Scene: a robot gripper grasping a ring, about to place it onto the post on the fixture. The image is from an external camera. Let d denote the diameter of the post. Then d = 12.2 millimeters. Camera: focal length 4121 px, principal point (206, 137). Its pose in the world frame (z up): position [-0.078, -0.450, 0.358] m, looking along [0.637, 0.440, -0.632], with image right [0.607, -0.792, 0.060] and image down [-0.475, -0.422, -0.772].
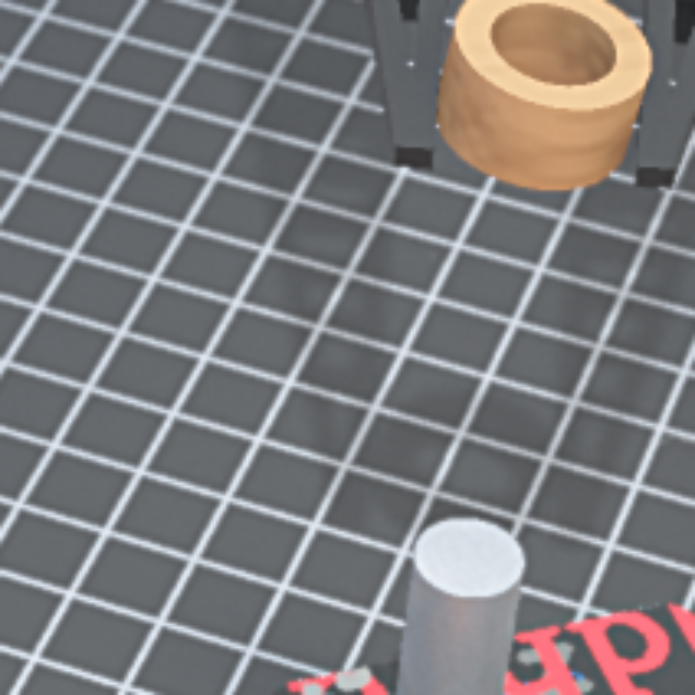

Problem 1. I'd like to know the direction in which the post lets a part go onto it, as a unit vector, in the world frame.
[0.00, 0.00, -1.00]
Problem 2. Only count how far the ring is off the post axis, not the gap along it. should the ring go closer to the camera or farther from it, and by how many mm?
farther from the camera, 3.8 mm
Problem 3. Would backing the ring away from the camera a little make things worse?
No
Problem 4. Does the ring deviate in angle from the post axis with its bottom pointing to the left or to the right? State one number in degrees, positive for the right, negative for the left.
-6
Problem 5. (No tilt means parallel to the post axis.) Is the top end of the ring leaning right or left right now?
Right
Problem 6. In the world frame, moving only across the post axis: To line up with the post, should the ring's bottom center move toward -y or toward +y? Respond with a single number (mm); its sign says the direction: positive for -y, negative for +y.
-1.8
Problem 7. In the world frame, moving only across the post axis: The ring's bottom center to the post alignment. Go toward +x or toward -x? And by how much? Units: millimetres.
+x, 3.3 mm
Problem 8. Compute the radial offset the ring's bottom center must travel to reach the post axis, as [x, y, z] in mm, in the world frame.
[3.3, 1.8, 0.0]
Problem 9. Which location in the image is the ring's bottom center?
(529, 126)
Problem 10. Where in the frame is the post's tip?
(469, 557)
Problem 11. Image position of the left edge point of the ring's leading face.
(433, 104)
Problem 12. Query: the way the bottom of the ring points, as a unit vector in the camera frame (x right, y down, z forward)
[-0.17, 0.75, 0.64]
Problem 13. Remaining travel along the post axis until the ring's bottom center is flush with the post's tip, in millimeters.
64.3 mm
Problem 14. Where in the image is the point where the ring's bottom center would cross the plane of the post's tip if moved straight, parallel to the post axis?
(465, 581)
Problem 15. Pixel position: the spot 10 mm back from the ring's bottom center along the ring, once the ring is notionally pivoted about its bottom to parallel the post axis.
(541, 47)
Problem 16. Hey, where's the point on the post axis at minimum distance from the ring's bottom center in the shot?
(533, 103)
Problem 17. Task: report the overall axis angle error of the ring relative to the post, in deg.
6 degrees
